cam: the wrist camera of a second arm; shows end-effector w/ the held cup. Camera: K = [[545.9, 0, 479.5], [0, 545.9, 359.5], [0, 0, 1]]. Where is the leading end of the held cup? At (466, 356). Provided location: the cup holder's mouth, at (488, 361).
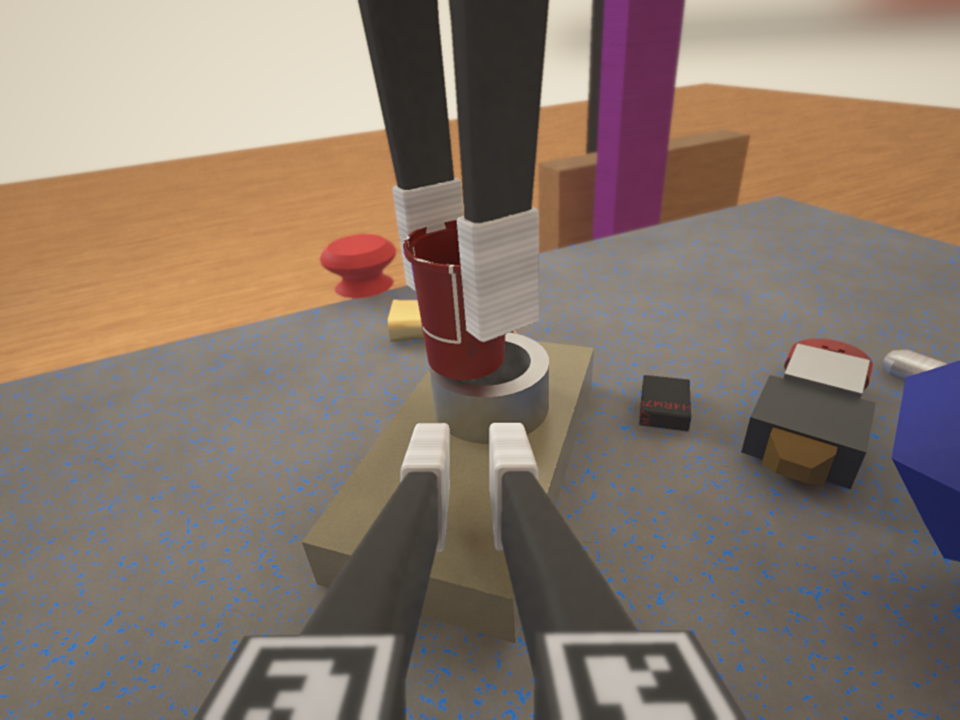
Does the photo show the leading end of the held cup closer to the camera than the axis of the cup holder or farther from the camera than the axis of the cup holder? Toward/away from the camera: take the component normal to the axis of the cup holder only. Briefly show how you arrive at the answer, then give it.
Leading end at (466, 356), cup holder at (488, 361)
Gap along the axis ≈ 2.0 mm
Pushed straight in, it lands at (466, 361)
Its miss has a component of 1.6 px farther from the camera
Scale that way ≈ 1.64 px/mm
Offset = 1.6 / 1.64 = 1.0 mm
Answer: farther
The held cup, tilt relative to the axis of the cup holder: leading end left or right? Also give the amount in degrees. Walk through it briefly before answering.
Leading end at (466, 356)
20 mm back along its center line: (463, 303)
If it were straight, that would be at (461, 302)
The difference has a component of 2.3 px right
At about 3.24 px/mm, that's 2.3 / 3.24 = 0.7 mm
Its top leans asin(0.7 / 20) = 2° that way, so its leading end points left
Answer: 2° left
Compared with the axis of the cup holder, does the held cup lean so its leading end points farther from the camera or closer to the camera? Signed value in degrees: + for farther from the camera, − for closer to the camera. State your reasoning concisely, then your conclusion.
Leading end at (466, 356)
20 mm back along its center line: (463, 303)
If it were straight, that would be at (461, 302)
The difference has a component of 1.6 px closer to the camera
At about 1.45 px/mm, that's 1.6 / 1.45 = 1.1 mm
Its top leans asin(1.1 / 20) = 3° that way, so its leading end points farther from the camera
Answer: 3
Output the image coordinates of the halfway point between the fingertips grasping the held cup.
(467, 301)
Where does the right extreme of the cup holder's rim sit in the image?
(530, 358)
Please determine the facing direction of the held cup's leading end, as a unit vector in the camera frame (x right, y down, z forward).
[0.03, 0.81, 0.59]
